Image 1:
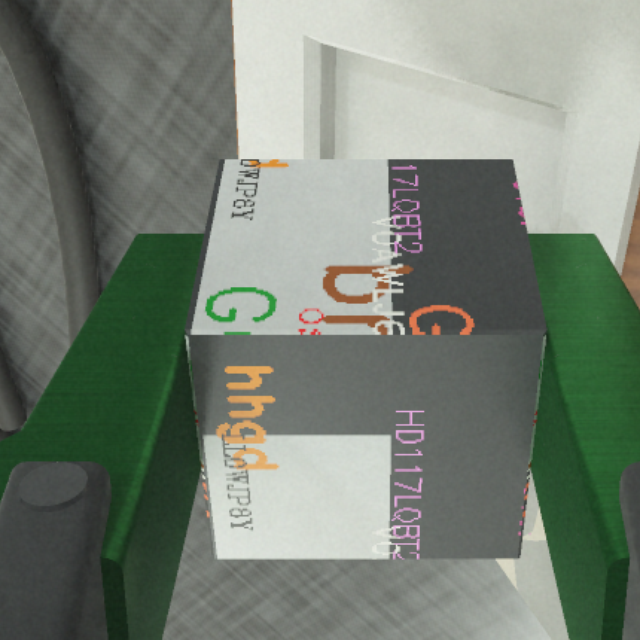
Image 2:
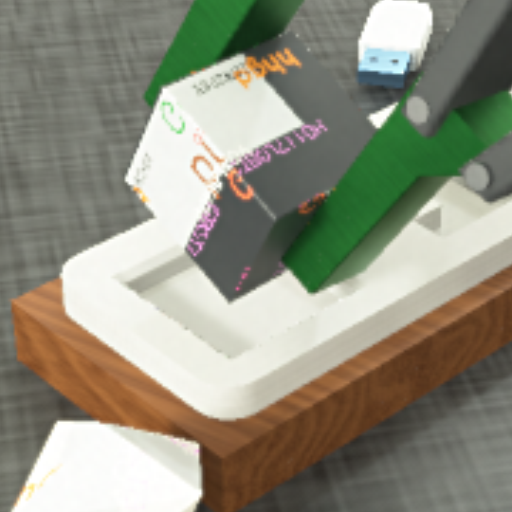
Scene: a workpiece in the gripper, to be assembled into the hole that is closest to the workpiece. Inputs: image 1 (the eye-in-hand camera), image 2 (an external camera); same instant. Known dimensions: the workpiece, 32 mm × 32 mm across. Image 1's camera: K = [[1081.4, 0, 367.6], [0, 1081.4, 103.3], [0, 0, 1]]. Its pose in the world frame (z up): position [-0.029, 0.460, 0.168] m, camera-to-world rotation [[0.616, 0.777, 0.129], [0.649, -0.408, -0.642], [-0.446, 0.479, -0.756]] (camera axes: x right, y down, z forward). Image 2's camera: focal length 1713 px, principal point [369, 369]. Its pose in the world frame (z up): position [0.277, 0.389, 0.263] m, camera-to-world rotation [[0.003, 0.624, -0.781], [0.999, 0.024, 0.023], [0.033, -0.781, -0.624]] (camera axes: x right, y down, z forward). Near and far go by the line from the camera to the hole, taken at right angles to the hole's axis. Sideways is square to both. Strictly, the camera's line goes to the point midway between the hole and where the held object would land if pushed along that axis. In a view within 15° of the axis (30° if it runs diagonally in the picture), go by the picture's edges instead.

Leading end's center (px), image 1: [366, 269]
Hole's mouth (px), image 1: [425, 189]
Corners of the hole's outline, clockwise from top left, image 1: [314, 48], [562, 119], [530, 324], [313, 246]
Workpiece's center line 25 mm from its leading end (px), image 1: [366, 438]
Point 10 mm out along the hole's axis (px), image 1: [391, 233]
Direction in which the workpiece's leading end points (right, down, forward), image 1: [0.00, -0.53, 0.85]
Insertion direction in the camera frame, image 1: [0.45, -0.48, 0.76]
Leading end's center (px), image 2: [238, 208]
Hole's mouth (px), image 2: [239, 280]
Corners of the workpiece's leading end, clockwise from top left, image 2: [122, 177], [246, 119], [349, 237], [228, 304]
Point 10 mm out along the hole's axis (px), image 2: [239, 238]
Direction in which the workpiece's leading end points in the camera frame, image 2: [-0.36, 0.50, 0.78]
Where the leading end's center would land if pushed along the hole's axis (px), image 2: [239, 281]
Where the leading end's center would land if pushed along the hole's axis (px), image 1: [425, 190]
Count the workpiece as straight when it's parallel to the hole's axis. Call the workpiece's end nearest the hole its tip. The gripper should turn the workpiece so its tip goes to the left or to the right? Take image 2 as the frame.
So the tip goes to the right.
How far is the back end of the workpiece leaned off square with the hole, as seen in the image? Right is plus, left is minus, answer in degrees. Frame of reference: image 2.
18.1°
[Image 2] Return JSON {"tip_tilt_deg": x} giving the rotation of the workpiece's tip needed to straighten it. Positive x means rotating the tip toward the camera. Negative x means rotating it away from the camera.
{"tip_tilt_deg": 19.7}
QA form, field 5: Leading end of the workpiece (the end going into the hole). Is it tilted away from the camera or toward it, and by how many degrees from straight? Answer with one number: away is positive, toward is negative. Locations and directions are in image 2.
19.7°
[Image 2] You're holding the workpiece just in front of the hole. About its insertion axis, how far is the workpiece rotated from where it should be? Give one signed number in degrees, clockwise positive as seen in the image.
-2.1°
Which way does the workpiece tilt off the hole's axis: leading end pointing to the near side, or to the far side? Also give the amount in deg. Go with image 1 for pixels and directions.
Far side, 13.5 degrees
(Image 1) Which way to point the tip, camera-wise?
Toward the camera.
